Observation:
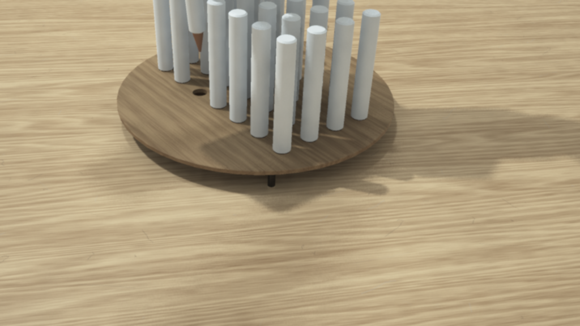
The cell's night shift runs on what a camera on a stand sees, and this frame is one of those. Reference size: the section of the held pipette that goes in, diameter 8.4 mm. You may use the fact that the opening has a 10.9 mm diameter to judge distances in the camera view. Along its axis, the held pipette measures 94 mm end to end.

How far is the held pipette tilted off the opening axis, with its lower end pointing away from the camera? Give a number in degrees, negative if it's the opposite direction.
3.7
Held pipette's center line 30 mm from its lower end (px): (195, 12)
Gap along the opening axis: 33.6 mm
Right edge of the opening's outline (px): (207, 92)
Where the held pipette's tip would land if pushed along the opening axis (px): (201, 93)
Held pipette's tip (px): (200, 51)
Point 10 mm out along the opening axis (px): (199, 80)
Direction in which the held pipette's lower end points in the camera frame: [0.02, 0.78, 0.63]
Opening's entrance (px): (199, 92)

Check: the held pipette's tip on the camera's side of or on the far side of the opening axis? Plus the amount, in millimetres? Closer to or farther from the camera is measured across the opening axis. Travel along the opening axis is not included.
Camera's side, 1.7 mm
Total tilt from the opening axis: 5.5 degrees
